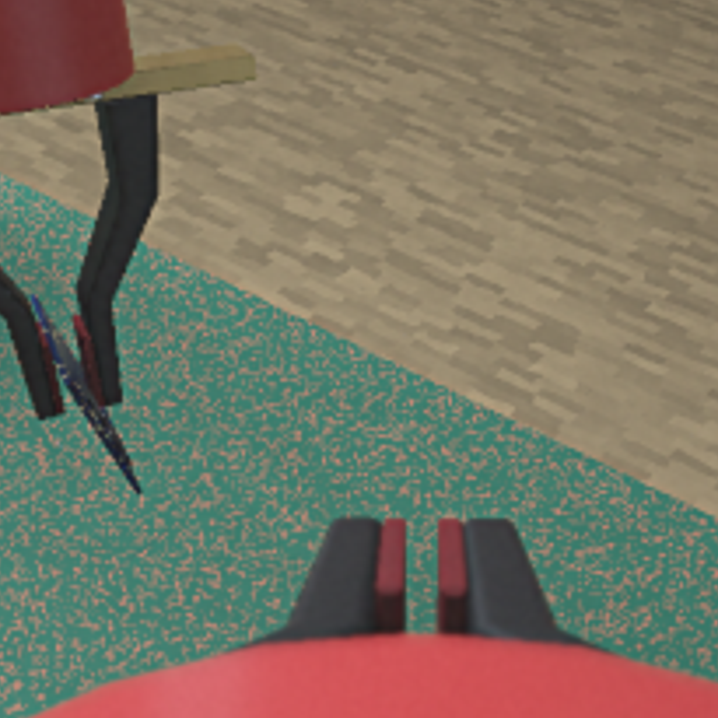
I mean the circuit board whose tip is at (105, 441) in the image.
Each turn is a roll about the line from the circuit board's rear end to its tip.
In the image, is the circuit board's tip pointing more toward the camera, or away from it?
Toward

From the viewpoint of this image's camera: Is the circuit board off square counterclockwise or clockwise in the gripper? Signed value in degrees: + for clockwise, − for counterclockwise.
-20

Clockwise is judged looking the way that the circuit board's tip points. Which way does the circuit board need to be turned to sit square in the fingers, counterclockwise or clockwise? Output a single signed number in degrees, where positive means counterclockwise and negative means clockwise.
+20

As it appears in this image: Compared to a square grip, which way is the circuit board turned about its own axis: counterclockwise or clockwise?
Counterclockwise

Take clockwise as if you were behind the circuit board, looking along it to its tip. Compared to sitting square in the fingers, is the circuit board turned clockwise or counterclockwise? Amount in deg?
20 degrees clockwise
